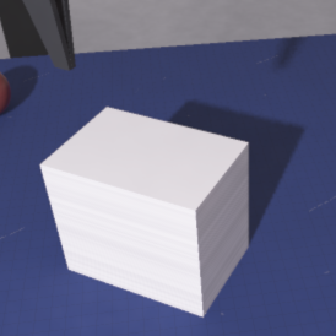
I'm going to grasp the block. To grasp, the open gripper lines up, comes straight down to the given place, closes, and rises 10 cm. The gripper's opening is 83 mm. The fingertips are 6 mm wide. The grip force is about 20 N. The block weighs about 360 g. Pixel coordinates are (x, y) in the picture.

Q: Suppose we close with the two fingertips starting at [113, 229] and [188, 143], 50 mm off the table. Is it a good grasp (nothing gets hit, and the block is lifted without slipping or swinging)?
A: Yes
